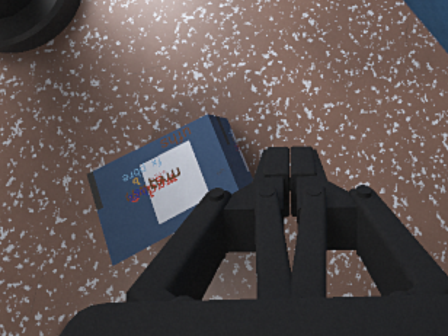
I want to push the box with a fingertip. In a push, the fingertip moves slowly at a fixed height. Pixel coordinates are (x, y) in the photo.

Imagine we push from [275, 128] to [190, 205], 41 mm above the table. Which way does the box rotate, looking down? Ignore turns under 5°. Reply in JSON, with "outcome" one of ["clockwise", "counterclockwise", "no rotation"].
{"outcome": "clockwise"}
